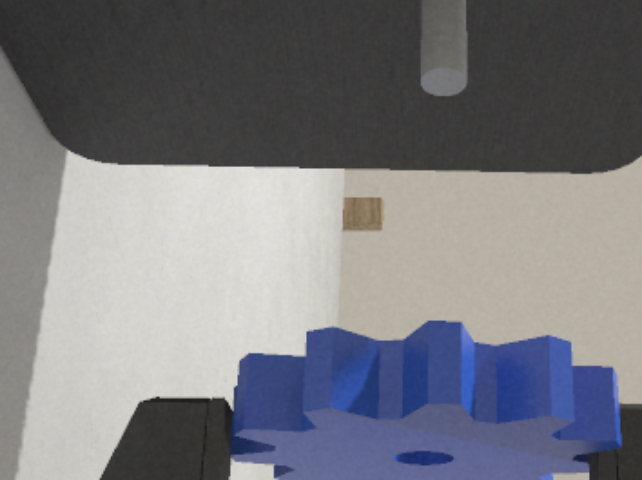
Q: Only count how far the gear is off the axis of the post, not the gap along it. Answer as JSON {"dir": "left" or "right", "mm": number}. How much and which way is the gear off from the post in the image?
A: {"dir": "left", "mm": 2.1}
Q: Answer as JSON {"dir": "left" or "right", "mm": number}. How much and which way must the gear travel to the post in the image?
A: {"dir": "right", "mm": 2.1}
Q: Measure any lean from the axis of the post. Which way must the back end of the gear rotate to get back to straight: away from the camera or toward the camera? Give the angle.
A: Toward the camera, 2°
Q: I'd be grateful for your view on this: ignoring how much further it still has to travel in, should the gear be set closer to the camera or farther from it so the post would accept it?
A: farther
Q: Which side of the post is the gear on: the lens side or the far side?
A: the lens side
